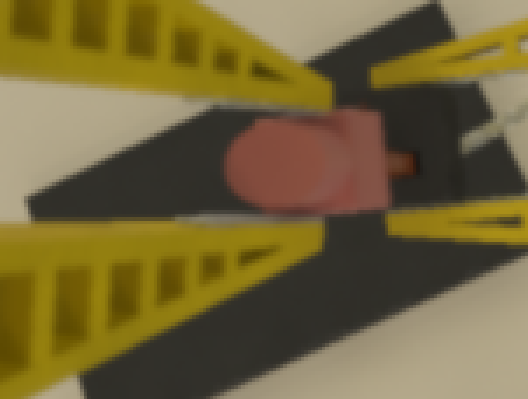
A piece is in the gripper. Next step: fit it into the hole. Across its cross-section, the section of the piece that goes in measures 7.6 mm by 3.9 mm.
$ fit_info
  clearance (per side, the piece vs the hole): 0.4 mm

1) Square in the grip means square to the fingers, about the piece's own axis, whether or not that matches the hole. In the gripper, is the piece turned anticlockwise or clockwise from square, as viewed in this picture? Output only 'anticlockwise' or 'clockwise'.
anticlockwise
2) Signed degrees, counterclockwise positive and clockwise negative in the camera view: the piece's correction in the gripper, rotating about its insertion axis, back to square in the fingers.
-10°
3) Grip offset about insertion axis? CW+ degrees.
-10°
